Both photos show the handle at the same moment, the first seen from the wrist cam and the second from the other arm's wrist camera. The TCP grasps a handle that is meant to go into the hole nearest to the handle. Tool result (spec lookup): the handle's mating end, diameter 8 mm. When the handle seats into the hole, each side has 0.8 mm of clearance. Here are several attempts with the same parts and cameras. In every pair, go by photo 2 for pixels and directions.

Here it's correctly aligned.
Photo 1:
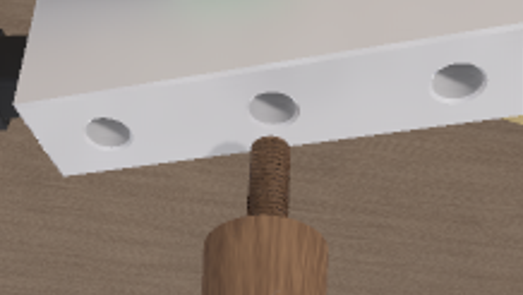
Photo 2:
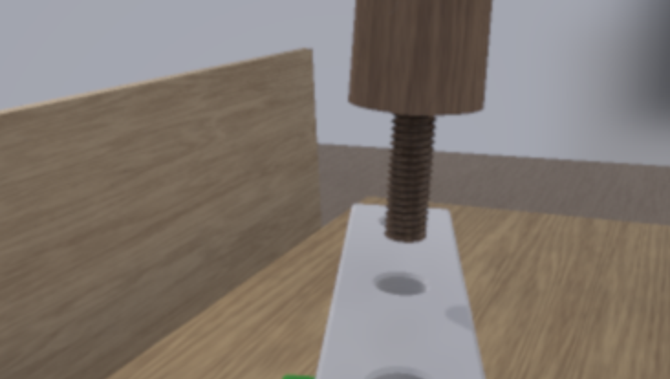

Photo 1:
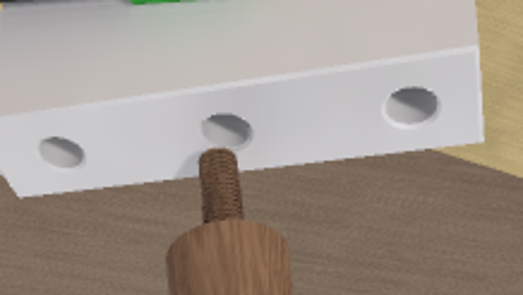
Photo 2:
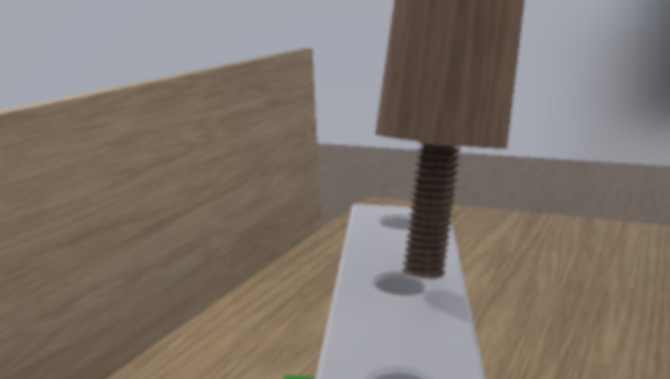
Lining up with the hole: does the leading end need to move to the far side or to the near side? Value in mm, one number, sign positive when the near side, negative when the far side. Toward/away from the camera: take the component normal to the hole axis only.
-2.2
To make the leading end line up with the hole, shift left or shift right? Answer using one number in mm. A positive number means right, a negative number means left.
-3.8

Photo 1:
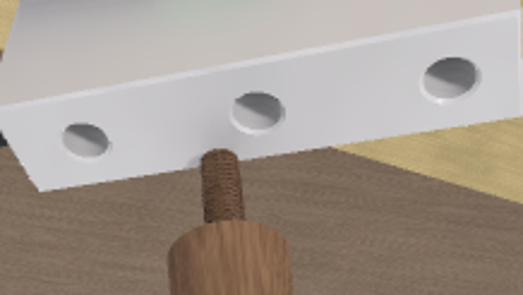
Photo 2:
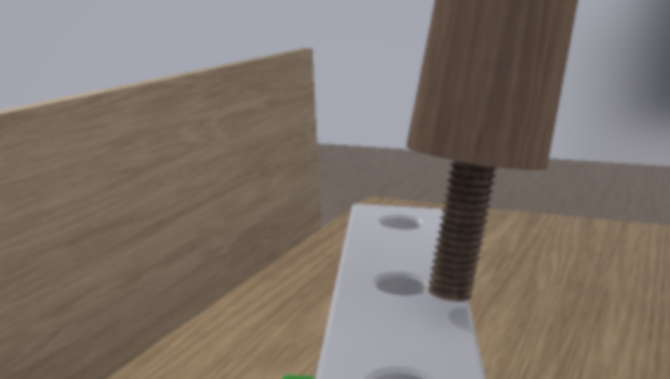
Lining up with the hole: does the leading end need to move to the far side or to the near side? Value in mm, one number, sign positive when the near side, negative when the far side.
-9.1
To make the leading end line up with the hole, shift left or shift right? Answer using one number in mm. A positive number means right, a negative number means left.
-8.7
